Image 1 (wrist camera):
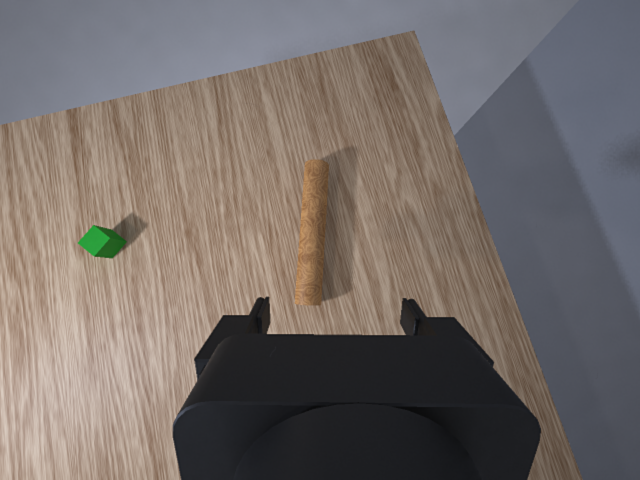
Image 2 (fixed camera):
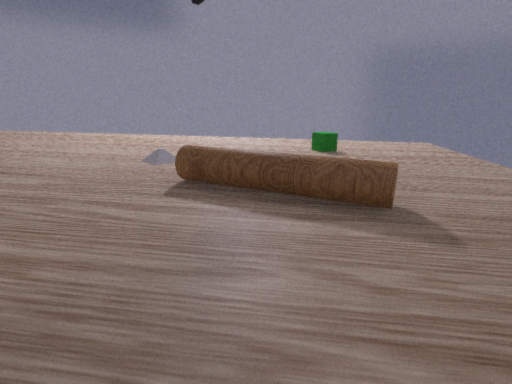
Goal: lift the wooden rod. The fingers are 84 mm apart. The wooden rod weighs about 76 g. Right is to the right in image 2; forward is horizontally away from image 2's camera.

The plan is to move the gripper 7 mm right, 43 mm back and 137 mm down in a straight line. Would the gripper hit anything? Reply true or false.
true
